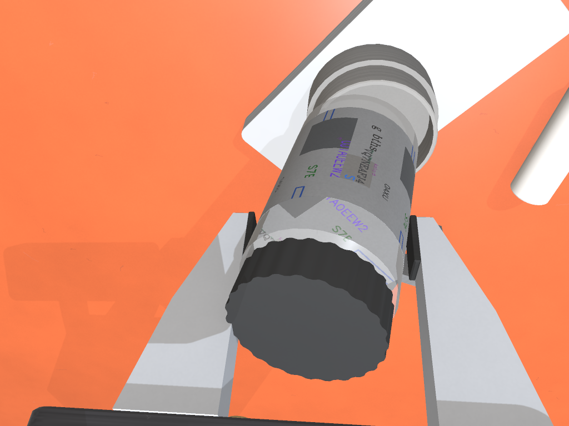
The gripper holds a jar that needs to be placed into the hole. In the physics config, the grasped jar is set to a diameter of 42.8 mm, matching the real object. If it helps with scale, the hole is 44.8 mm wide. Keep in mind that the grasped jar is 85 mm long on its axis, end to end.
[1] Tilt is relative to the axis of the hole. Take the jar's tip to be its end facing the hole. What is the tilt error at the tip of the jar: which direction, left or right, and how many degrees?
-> Right, 10°
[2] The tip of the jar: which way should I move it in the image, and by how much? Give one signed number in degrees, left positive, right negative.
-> 10°
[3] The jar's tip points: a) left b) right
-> b
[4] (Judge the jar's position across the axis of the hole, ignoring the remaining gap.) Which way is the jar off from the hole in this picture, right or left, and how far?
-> Left, 6 mm
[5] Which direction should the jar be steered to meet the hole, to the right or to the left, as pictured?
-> It should be steered to the right.
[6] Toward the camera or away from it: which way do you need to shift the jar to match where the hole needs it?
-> Away
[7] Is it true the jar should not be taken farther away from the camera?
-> No
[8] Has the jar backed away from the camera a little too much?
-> No
